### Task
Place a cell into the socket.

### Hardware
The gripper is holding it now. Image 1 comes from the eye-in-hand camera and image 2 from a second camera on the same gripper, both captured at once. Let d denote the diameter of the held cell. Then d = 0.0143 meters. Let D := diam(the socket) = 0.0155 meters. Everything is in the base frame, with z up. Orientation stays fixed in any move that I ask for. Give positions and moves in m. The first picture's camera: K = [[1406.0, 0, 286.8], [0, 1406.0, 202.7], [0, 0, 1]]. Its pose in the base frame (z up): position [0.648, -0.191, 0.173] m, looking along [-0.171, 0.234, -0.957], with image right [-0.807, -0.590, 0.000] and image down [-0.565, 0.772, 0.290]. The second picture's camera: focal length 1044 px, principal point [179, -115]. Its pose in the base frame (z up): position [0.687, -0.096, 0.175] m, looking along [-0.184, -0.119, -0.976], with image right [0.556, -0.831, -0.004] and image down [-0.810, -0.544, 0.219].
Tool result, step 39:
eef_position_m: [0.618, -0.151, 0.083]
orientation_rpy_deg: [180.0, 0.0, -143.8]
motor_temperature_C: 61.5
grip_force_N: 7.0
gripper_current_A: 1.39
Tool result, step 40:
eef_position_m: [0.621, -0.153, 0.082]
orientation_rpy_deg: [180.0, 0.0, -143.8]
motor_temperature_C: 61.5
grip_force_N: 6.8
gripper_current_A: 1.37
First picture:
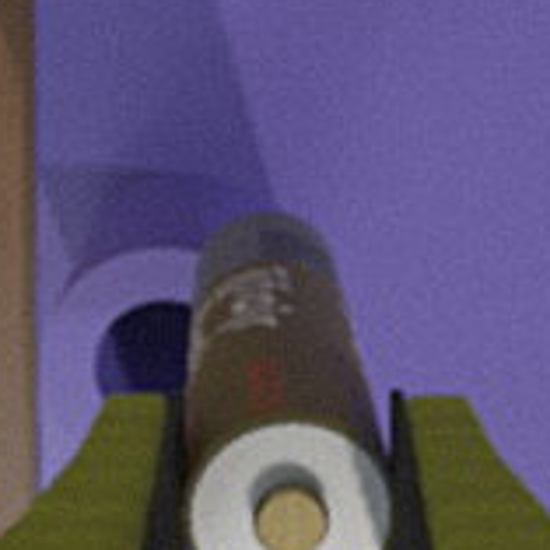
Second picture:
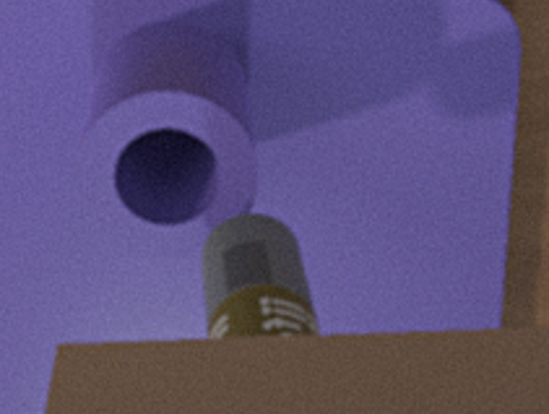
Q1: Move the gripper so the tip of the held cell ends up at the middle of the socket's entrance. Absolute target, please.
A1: [0.623, -0.138, 0.078]
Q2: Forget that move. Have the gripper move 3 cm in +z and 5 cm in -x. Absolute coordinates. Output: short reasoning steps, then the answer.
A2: Now at [0.621, -0.153, 0.082]
Move by [-0.050, 0.000, 0.030]
x: 0.621 - 0.050 = 0.571
y: -0.153 + 0.000 = -0.153
z: 0.082 + 0.030 = 0.112
Final answer: [0.571, -0.153, 0.112]
